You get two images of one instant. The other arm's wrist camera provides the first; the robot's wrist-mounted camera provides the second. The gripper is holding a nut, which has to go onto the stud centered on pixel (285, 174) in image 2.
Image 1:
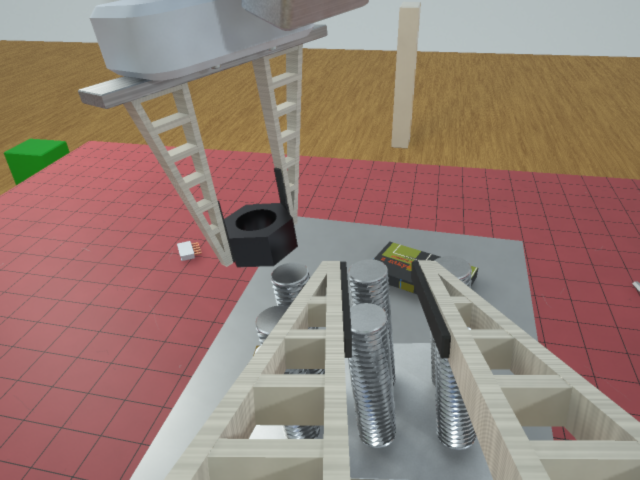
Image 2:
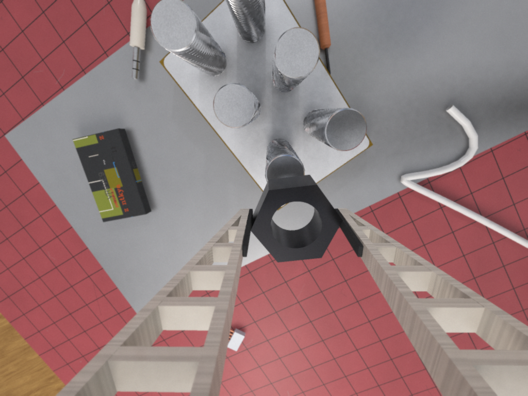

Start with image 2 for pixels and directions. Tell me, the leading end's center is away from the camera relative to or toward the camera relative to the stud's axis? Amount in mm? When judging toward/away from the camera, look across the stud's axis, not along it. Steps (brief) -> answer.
Image 2: leading end at [292, 210], stud at [285, 174]
Image 1: leading end at [262, 248], stud at [289, 272]
Let g be the gap along the axis, d the offset away from image 2's camera, and s the offset to the right in image 2
s ≈ -1.1 mm
In image 2 it looks 20.4 mm out along the axis: 0.24 g + 0.97 d + 0.02 s = 20.4
In image 1 it looks 17.8 mm out along the axis: 0.82 g + 0.35 d - 0.45 s = 17.8
Solving: g = 13.5 mm, d = 17.7 mm
=> away, 17.7 mm
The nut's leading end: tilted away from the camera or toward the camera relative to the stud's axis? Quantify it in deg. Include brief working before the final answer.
Leading end at [292, 210]
20 mm back along its center line: [296, 225]
If it were straight, that would be at [295, 225]
The difference has a component of 0.4 px toward the camera
At about 1.88 px/mm, that's 0.4 / 1.88 = 0.2 mm
Its tail end leans asin(0.2 / 20) = 1° that way, so its leading end points away from the camera
=> away, 1 degree
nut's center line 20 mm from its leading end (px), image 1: [256, 220]
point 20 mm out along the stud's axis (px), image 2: [287, 183]
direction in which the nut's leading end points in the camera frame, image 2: [0.01, -0.31, 0.95]
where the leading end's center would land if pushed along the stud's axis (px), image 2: [290, 202]
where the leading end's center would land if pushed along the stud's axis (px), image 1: [266, 266]
